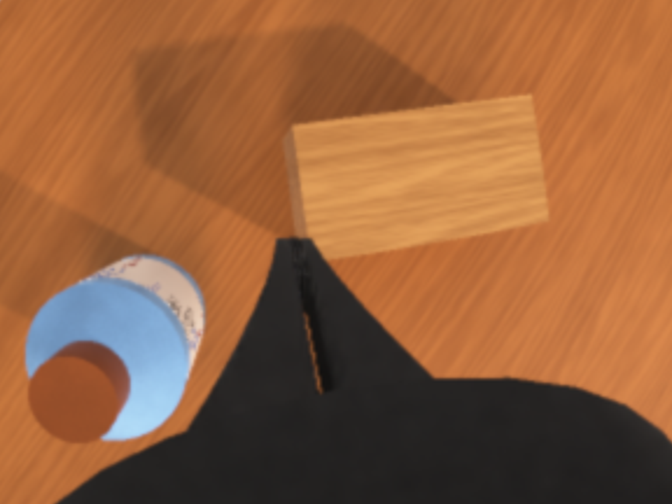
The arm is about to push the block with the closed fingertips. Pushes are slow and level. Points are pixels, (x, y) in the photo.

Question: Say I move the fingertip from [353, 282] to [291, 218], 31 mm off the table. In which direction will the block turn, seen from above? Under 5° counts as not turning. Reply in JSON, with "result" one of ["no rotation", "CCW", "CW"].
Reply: {"result": "CW"}
